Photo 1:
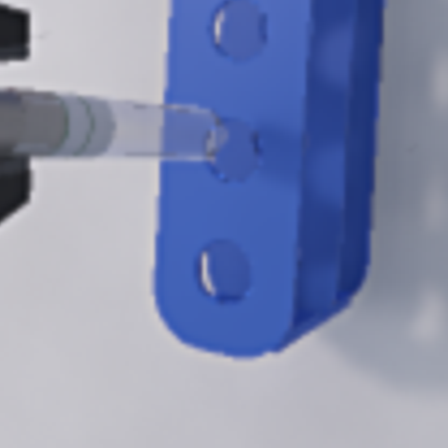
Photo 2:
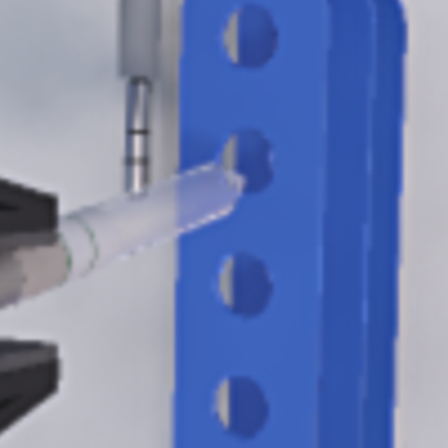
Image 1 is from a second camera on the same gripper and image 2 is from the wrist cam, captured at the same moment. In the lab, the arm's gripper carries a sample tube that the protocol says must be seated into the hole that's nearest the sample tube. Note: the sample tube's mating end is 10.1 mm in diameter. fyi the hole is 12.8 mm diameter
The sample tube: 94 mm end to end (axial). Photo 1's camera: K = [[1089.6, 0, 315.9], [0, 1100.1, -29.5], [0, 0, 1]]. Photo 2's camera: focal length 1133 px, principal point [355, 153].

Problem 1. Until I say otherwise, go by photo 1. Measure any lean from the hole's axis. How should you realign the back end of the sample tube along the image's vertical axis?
Tilt it down
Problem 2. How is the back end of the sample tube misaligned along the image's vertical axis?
Tilted up
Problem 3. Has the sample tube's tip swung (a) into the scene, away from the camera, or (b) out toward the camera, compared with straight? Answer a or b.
a
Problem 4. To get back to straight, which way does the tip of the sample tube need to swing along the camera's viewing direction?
Toward the camera
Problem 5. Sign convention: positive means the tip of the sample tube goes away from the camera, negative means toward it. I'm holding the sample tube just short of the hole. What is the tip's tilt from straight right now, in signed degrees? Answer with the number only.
2
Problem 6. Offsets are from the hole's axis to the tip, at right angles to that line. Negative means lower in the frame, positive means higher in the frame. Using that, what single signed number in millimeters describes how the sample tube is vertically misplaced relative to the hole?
+4 mm
